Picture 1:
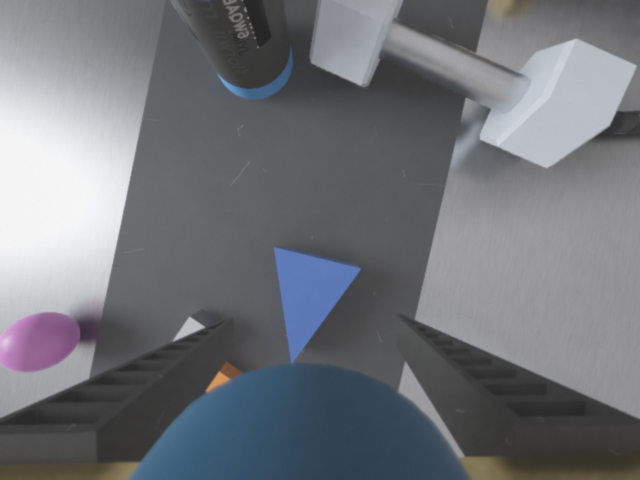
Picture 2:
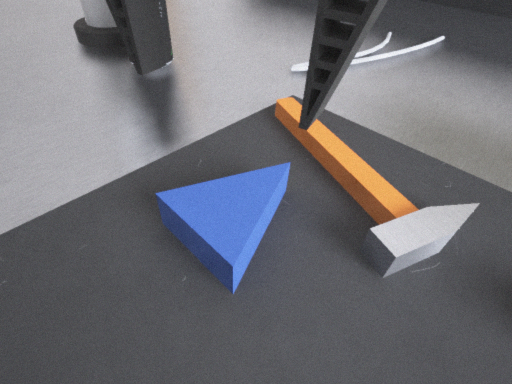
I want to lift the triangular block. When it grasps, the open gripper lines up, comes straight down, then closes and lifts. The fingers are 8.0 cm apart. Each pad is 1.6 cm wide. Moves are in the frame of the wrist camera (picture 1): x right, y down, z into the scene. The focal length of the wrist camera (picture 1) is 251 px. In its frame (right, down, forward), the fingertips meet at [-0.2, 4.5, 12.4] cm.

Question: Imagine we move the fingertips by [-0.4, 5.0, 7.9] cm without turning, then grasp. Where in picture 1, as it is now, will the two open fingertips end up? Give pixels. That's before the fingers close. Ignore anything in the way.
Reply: [262, 358] and [361, 357]

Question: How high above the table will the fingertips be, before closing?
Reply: 1.0 cm

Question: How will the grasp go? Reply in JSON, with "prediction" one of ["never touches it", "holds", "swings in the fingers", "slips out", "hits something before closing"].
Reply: {"prediction": "holds"}

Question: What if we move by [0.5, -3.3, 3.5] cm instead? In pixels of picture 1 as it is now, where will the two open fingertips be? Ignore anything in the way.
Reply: [260, 260] and [387, 258]

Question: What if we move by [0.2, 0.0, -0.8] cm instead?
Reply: [233, 339] and [406, 336]
